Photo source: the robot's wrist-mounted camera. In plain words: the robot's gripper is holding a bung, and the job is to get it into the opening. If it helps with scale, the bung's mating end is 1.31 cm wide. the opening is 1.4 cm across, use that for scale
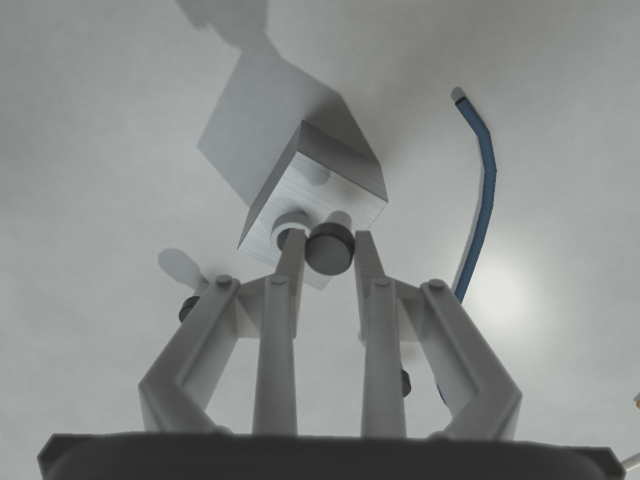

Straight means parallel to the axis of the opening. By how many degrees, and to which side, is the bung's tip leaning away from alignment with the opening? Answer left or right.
10.2 degrees, right

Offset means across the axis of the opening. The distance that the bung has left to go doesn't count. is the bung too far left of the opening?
no

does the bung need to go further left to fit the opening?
yes

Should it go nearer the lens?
No

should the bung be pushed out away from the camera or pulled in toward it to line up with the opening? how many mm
pushed out away from the camera, 15.0 mm
